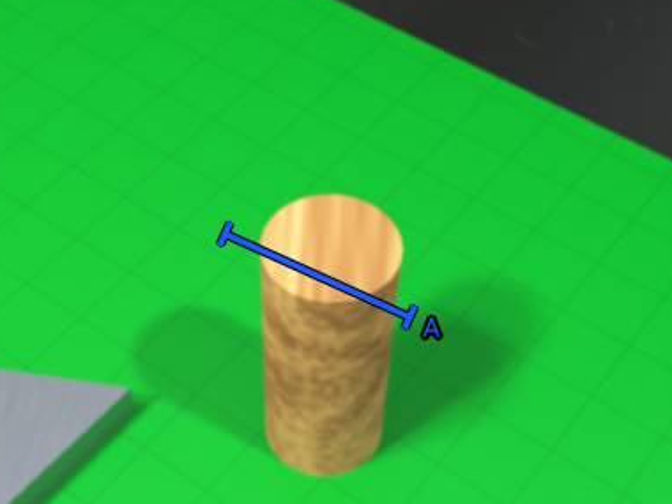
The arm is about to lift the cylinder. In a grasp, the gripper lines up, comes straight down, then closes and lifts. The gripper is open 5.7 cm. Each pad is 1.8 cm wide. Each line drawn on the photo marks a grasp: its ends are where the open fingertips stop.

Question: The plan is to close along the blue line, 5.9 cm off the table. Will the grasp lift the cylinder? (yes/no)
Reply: yes
